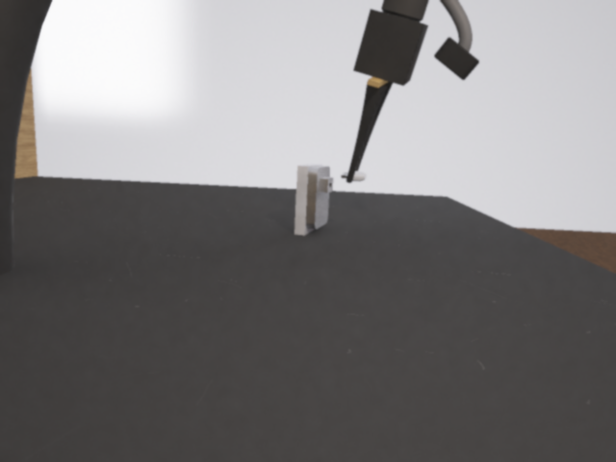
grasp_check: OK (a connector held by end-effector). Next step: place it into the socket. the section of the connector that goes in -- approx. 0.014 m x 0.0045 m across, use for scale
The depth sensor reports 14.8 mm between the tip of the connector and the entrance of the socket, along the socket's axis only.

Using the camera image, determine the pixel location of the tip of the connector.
[342, 175]

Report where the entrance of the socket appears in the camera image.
[330, 185]

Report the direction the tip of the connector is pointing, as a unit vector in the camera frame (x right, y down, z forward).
[-0.96, -0.10, 0.27]

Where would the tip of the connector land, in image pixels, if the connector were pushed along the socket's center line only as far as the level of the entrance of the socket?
[330, 174]

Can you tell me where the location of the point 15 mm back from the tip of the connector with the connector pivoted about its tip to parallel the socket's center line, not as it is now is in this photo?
[354, 176]

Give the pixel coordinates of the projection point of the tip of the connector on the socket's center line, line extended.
[342, 185]

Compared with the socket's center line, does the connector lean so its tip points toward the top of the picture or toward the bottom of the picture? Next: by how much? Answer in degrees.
0 deg

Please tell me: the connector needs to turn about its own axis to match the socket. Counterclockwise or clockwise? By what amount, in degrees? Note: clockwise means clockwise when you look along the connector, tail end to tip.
Hard to tell from this view: probably between 27 deg clockwise and 14 deg counterclockwise. I'd look again from closer, or from another side.

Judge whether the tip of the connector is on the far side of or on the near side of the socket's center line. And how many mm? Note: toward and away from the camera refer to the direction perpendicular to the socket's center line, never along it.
Hard to tell from this view: probably between 12.0 mm to the near side and 10.0 mm to the far side. I'd look again from closer, or from another side.
